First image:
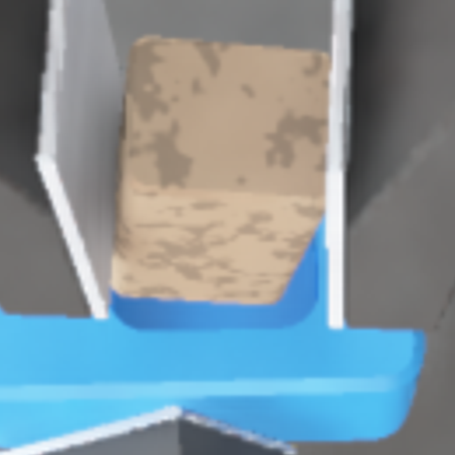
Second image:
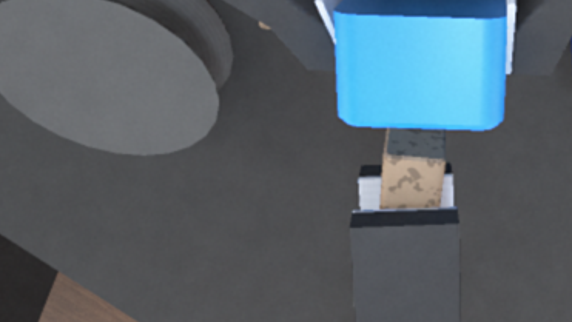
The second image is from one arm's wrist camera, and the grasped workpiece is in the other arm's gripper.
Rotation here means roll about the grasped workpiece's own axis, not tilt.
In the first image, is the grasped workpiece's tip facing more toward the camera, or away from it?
away
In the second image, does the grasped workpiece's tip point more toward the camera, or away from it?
toward
